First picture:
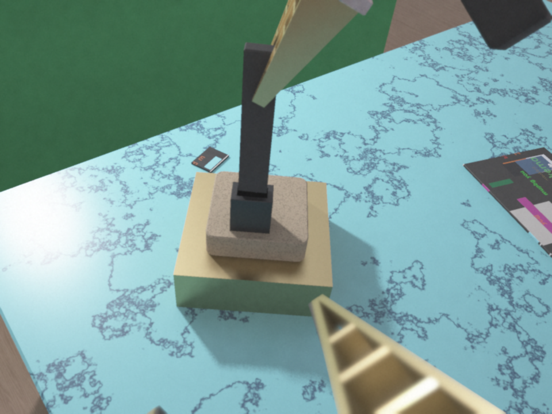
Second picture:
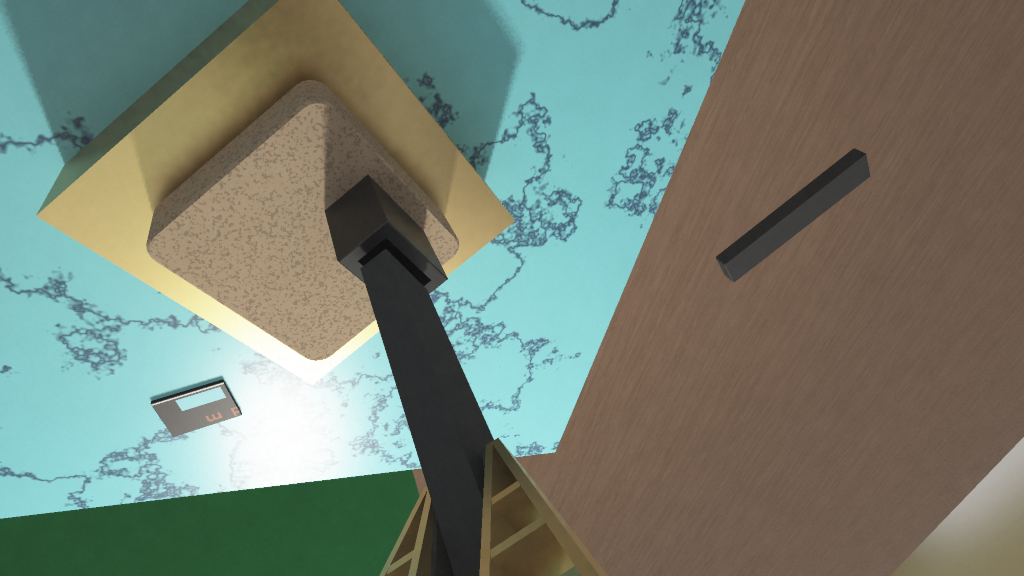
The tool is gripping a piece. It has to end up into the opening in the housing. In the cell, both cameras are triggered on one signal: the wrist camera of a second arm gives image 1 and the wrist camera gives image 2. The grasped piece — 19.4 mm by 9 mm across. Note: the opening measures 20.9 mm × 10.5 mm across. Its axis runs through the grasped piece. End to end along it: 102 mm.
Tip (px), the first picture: (252, 188)
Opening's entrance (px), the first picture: (252, 191)
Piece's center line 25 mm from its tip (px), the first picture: (254, 159)
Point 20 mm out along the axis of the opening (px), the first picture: (254, 169)
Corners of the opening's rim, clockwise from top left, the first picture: (237, 185), (268, 187), (267, 198), (236, 195)
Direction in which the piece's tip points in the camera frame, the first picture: [-0.08, 0.71, 0.70]
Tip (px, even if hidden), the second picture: (394, 277)
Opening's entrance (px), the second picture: (395, 271)
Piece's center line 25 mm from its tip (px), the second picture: (414, 330)
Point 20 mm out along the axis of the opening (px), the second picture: (411, 311)
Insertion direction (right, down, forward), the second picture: [-0.36, -0.55, 0.75]
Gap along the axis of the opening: 2.3 mm
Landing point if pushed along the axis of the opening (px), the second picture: (392, 273)
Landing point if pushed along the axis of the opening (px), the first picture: (252, 190)

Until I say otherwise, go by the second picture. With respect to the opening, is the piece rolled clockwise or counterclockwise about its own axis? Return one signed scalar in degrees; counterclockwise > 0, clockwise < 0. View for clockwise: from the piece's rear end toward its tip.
-2

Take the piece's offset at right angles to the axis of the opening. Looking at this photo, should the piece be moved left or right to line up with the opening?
It should be moved right.

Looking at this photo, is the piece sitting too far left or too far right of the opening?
It's sitting too far left.
